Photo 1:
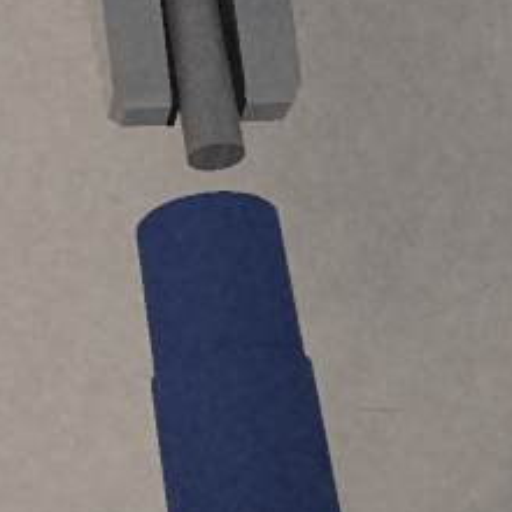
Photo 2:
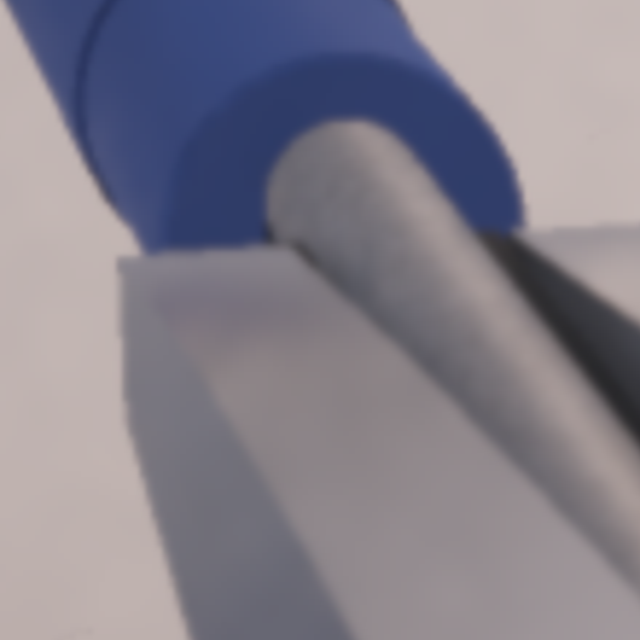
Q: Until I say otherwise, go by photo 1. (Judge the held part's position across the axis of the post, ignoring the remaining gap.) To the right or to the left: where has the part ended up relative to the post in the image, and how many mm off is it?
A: To the left, 2 mm
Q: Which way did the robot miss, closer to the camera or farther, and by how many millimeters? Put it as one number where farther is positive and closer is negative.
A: +3 mm
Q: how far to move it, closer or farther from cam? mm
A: closer, 3 mm
